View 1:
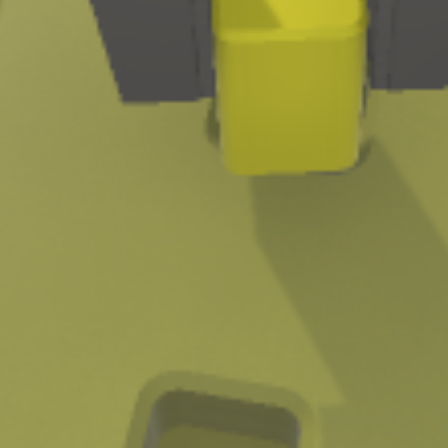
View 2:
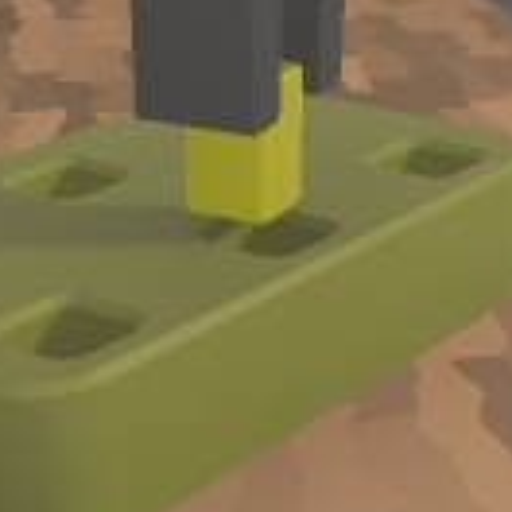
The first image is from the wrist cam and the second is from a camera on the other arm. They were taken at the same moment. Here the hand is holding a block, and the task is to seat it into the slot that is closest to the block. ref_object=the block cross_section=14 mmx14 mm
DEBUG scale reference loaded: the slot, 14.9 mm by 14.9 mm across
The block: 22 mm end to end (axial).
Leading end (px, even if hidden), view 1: (287, 121)
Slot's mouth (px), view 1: (296, 98)
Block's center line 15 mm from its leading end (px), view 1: (287, 24)
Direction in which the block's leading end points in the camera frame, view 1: [-0.01, 0.44, 0.90]
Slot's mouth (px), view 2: (269, 230)
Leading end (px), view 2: (243, 206)
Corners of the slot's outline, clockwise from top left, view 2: (199, 234), (261, 206), (338, 226), (277, 256)
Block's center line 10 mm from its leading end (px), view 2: (244, 143)
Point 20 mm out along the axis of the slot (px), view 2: (266, 102)
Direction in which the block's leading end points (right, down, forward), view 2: [-0.01, 0.96, 0.29]
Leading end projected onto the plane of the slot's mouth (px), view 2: (244, 223)
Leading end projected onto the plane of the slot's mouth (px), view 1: (286, 136)

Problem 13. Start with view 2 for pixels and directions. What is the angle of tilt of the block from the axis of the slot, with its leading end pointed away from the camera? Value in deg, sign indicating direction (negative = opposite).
0

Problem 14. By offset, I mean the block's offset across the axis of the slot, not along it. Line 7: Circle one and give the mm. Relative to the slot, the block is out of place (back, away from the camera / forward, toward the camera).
Back, away from the camera, 3 mm

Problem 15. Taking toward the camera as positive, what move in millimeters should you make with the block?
3 mm

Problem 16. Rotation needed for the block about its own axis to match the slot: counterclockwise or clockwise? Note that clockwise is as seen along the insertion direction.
Clockwise

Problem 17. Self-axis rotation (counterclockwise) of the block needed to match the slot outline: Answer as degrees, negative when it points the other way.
-14

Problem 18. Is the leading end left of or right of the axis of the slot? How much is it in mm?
Left, 4 mm

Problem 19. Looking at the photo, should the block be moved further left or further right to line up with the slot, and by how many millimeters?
Further right, 4 mm

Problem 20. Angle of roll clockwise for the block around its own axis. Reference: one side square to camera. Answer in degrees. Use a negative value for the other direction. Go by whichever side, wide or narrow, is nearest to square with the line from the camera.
25

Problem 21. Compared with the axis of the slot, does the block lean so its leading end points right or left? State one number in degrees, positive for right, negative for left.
-2
